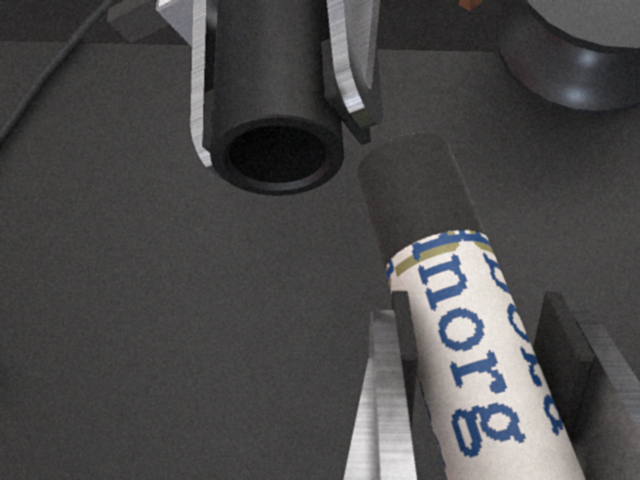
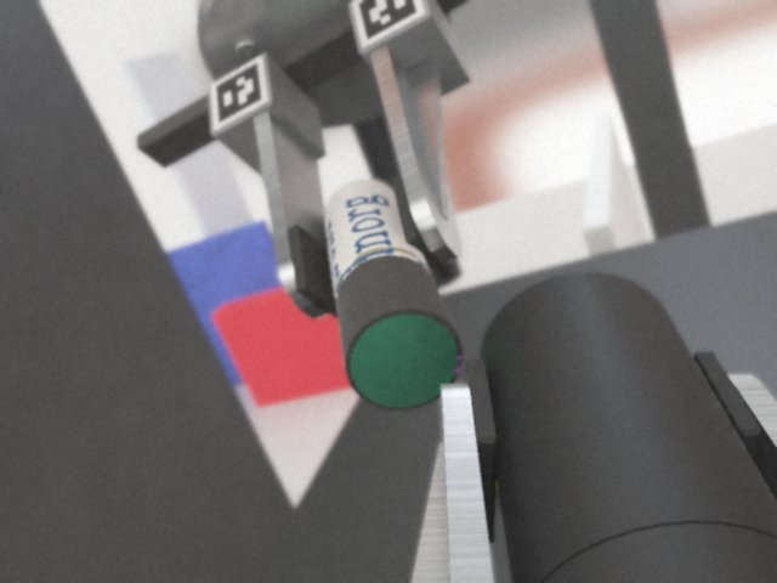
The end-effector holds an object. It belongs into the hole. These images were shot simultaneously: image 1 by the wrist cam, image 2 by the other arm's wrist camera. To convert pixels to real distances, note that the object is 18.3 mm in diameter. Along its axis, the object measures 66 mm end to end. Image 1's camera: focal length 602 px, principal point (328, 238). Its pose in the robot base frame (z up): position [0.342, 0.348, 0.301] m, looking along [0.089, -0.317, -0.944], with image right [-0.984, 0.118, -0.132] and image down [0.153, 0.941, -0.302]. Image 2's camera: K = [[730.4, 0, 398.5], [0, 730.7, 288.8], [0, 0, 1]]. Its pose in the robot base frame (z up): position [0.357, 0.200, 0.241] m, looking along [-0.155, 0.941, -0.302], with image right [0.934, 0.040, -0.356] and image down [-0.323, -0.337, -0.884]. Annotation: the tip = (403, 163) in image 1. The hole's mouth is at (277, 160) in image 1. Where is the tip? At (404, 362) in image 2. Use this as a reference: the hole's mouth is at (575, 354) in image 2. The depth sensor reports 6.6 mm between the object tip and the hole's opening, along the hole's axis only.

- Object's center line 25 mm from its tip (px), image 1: (444, 281)
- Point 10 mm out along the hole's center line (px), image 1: (278, 202)
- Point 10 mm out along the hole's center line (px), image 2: (562, 315)
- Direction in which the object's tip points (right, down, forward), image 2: [0.14, 0.43, -0.89]
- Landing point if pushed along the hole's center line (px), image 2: (404, 389)
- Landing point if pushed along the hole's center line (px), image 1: (399, 135)
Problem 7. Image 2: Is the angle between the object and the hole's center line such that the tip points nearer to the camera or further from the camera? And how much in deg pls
3 degrees nearer
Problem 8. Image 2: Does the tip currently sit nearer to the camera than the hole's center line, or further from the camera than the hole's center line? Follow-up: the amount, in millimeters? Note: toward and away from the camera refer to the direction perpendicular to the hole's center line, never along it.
1.8 mm further
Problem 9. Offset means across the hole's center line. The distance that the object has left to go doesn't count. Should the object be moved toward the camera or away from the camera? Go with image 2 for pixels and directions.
toward the camera
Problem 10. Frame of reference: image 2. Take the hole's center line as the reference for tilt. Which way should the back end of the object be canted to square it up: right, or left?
It should be canted right.
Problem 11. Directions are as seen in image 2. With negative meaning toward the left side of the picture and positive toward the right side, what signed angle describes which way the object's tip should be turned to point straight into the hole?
-9°
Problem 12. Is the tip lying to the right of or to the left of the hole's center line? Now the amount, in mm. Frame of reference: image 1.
24.3 mm right
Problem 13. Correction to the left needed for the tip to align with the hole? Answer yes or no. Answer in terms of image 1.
Yes
